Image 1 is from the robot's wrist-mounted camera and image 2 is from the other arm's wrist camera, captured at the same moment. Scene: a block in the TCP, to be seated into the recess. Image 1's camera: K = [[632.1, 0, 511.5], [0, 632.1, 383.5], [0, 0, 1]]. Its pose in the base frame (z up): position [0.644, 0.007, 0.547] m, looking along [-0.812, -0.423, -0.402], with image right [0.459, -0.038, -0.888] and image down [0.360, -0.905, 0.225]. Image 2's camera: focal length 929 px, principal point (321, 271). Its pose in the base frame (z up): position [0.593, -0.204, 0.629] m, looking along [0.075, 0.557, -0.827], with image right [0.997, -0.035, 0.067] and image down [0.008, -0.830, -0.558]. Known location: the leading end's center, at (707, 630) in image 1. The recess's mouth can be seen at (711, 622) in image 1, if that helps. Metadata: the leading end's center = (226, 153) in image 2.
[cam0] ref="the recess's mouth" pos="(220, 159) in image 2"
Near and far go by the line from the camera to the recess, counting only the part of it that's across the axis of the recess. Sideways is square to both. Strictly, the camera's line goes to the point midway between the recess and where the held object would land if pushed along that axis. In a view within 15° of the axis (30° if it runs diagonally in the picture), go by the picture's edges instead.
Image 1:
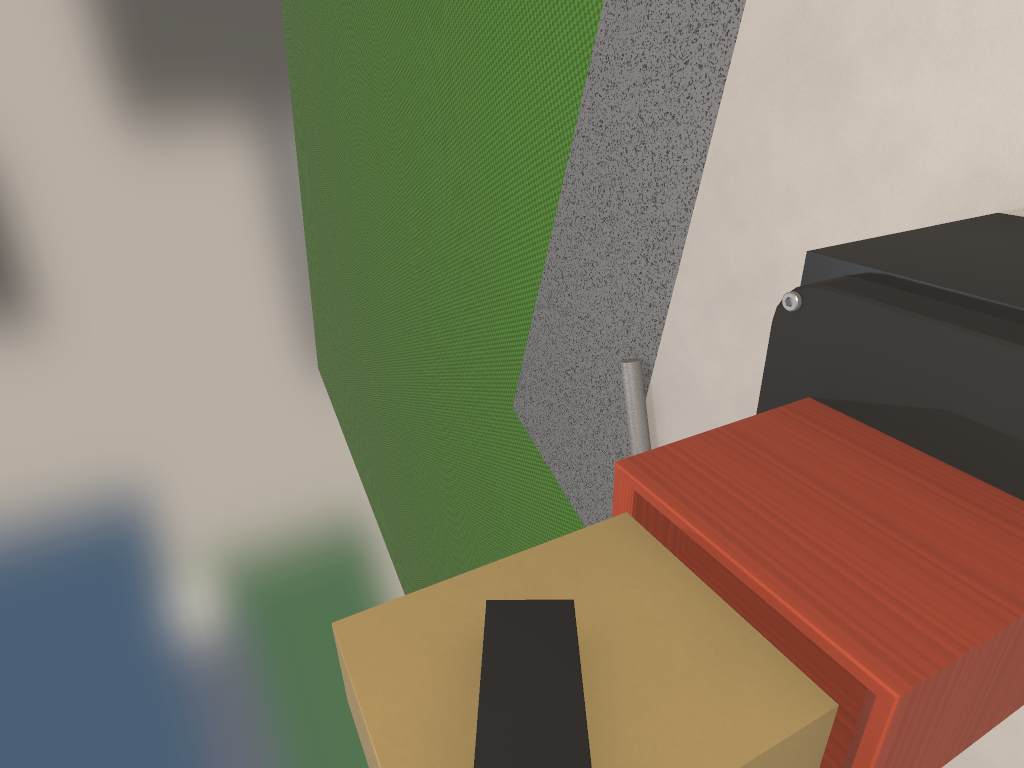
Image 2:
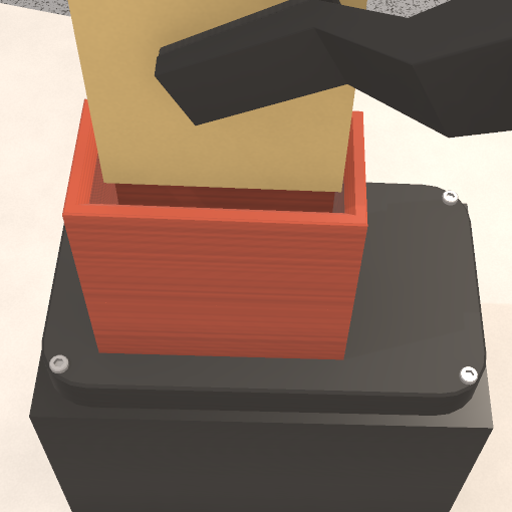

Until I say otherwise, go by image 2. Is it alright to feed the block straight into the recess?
Yes. It's lined up and straight, so slide it straight in.

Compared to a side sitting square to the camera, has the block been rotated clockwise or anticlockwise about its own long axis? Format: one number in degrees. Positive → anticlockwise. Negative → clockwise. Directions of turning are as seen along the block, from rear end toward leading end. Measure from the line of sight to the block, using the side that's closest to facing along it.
-4
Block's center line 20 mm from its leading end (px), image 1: (610, 679)
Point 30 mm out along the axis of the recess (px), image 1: (563, 695)
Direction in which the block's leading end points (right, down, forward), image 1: [0.89, -0.22, 0.40]
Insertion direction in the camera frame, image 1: [0.89, -0.23, 0.40]
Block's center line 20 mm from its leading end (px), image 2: (224, 81)
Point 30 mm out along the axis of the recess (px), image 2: (217, 49)
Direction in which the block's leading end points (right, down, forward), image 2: [-0.07, 0.56, 0.83]
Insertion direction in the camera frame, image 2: [-0.07, 0.56, 0.83]
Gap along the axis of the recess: 2 mm
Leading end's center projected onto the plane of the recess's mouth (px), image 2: (226, 159)
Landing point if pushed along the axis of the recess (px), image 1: (716, 626)
